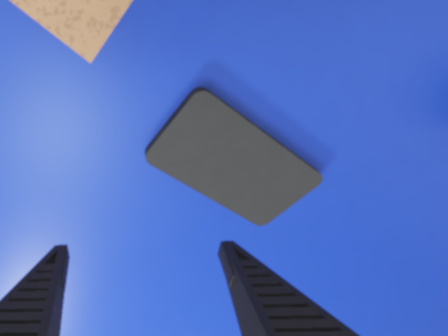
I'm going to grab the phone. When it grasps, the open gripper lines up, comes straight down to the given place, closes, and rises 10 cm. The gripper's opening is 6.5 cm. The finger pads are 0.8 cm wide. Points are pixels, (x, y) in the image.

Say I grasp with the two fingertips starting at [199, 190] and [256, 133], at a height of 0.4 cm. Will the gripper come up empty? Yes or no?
Yes
